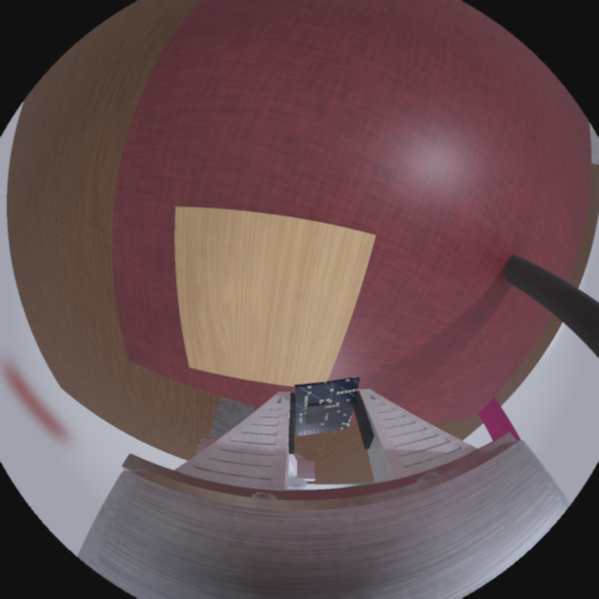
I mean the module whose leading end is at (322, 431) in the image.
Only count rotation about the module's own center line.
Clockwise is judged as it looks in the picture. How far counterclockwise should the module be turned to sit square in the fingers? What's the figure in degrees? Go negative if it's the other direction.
-8
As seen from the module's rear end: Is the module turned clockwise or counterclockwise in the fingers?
Counterclockwise
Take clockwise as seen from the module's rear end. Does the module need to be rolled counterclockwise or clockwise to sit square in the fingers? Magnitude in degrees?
Clockwise, 8°
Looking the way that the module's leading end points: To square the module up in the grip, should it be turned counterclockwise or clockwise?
Clockwise
